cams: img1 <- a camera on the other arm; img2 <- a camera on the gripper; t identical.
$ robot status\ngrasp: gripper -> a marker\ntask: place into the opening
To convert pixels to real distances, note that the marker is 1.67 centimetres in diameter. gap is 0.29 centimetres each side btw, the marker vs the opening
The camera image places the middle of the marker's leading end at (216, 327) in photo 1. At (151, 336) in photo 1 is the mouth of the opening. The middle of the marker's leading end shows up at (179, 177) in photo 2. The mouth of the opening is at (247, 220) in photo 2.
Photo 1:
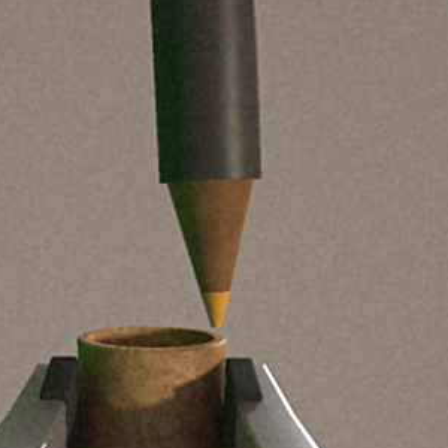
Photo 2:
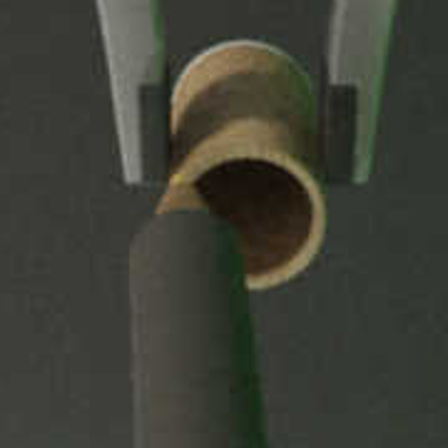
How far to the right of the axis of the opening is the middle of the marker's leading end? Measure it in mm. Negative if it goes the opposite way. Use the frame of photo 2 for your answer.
-10.9
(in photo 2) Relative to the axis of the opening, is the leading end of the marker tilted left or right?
left
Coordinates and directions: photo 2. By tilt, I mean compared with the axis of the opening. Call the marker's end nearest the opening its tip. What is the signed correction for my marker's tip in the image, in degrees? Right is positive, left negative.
3.4°
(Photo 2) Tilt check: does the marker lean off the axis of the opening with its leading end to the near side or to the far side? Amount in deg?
0.8° to the near side
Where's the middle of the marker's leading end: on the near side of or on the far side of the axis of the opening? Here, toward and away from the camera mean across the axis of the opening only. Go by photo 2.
near side
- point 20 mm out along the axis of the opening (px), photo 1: (152, 223)
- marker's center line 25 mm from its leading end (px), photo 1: (210, 174)
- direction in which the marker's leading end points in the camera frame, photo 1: [0.05, 0.99, 0.16]
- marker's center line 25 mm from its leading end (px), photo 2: (187, 262)
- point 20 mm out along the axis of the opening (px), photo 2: (249, 286)
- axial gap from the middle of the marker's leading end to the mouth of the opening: 3.2 mm
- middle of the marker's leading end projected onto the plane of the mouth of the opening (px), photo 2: (180, 167)
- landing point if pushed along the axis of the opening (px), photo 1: (216, 346)
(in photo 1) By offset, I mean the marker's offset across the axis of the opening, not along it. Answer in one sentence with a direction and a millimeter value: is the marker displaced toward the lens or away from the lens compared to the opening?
It is displaced 9.1 mm toward the lens.
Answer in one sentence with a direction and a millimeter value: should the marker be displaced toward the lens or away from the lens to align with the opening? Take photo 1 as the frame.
It should be displaced 9.1 mm away from the lens.
